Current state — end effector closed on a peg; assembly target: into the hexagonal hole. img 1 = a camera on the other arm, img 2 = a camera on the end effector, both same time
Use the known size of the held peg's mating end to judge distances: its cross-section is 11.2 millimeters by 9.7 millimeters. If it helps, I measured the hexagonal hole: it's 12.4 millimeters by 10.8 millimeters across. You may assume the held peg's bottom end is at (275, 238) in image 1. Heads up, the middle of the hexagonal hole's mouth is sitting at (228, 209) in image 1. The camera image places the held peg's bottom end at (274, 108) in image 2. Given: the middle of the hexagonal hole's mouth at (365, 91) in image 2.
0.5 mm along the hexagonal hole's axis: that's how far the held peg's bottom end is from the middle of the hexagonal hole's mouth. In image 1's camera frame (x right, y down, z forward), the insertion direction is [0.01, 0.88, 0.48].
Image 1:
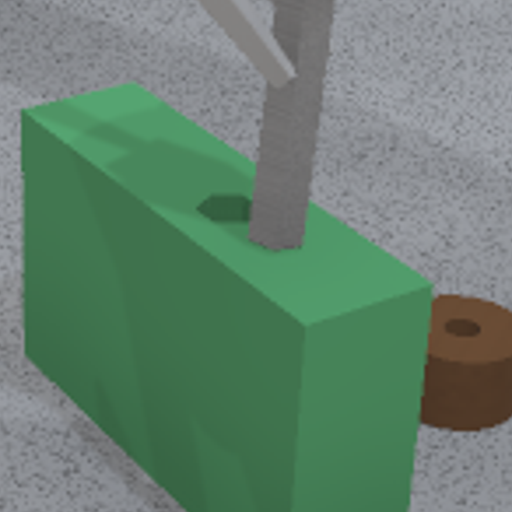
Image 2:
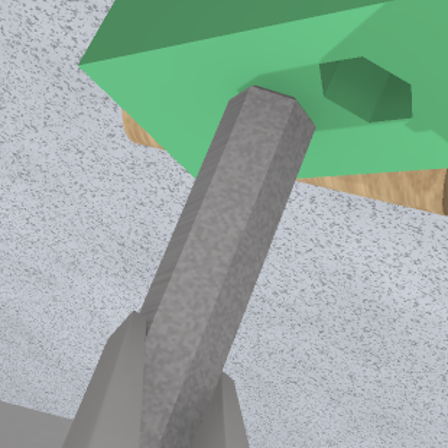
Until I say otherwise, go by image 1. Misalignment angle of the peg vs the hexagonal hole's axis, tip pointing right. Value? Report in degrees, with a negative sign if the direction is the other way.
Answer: -3
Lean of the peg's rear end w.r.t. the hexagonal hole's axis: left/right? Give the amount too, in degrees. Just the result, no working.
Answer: Right, 3 degrees
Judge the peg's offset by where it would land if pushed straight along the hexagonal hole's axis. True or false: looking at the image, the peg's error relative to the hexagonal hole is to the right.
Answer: True
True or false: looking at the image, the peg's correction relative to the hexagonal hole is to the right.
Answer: False
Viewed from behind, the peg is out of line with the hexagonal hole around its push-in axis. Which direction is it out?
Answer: Counterclockwise
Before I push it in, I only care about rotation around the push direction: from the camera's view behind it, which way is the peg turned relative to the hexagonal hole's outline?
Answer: Counterclockwise
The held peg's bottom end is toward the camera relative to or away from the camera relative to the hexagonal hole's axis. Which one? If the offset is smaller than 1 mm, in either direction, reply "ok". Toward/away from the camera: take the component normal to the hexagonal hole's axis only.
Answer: Toward
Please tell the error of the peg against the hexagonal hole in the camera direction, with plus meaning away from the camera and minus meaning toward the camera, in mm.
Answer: -11 mm
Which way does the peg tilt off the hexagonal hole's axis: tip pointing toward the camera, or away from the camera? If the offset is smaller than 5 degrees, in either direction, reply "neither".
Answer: neither
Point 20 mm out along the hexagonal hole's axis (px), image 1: (233, 110)
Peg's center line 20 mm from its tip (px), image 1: (288, 136)
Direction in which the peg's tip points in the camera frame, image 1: [-0.05, 0.89, 0.45]
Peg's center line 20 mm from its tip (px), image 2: (216, 250)
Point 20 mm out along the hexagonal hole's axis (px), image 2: (302, 237)
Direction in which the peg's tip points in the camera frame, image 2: [0.36, -0.87, 0.35]
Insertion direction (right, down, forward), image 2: [0.40, -0.83, 0.39]
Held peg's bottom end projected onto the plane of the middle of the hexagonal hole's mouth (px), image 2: (275, 105)
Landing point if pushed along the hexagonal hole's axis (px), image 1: (275, 240)
